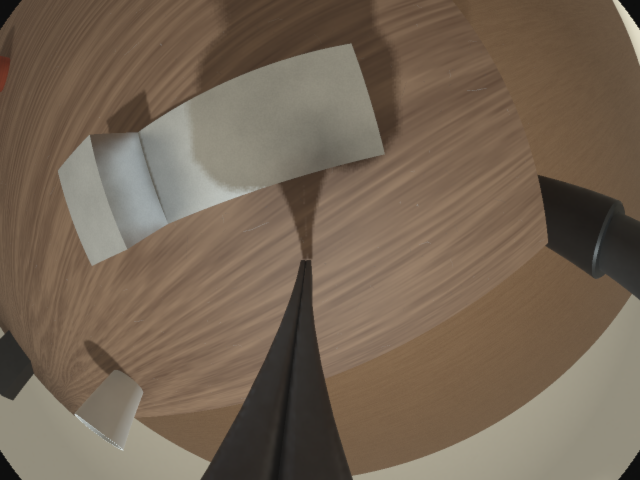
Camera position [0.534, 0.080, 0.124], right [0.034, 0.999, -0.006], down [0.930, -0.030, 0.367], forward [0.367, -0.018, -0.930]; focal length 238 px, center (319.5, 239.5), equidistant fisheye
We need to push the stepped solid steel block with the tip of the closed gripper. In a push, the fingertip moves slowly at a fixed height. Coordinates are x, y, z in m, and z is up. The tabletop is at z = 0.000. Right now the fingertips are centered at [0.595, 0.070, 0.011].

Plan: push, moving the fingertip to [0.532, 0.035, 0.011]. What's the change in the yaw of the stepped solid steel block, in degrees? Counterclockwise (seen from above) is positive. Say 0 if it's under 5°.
19

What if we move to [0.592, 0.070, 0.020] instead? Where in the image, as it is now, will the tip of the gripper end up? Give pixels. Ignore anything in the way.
[305, 272]
